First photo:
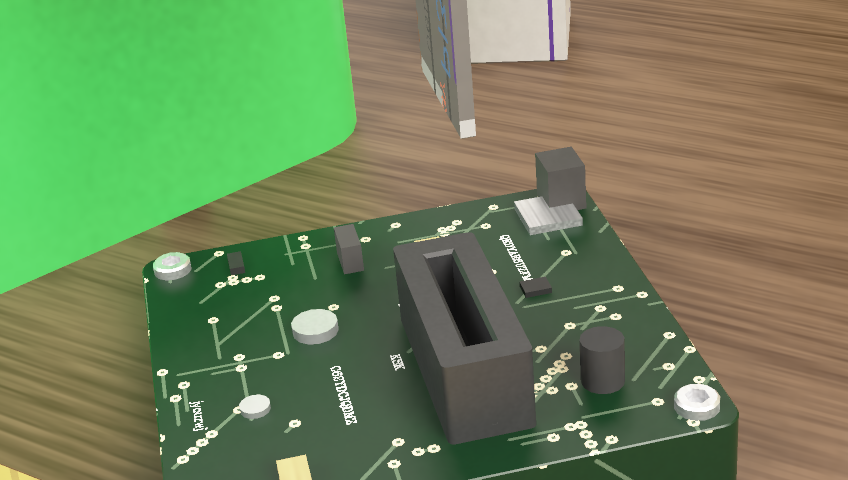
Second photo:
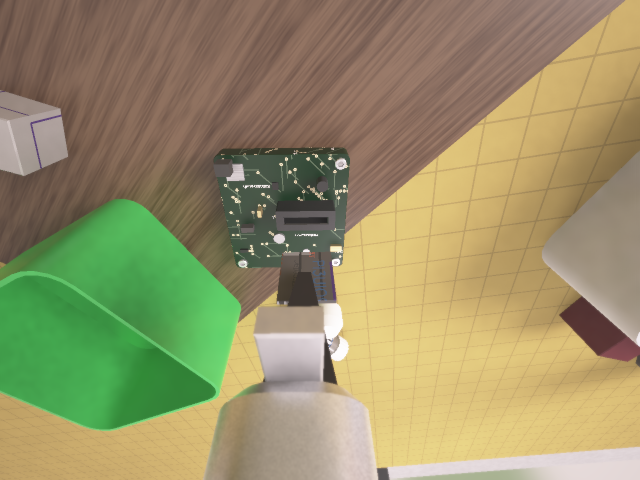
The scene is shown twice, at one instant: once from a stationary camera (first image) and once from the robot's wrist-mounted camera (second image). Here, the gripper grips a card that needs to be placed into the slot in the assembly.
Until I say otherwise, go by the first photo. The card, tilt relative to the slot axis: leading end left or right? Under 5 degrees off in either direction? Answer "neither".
neither
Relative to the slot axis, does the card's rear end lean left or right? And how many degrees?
0 degrees
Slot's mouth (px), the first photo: [458, 295]
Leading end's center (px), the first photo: [447, 102]
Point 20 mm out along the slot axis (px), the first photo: [448, 179]
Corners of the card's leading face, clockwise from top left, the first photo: [421, 70], [435, 68], [476, 137], [460, 139]
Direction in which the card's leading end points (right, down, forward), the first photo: [0.08, 0.86, 0.51]
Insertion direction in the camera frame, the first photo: [0.08, 0.86, 0.51]
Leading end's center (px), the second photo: [306, 253]
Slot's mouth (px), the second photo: [305, 221]
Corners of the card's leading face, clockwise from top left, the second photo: [282, 252], [330, 251], [330, 254], [282, 255]
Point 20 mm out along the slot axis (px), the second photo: [305, 240]
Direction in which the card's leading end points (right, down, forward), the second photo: [-0.02, -0.56, 0.83]
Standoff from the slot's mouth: 32.4 mm
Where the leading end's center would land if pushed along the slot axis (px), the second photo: [306, 220]
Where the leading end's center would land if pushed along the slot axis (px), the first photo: [463, 296]
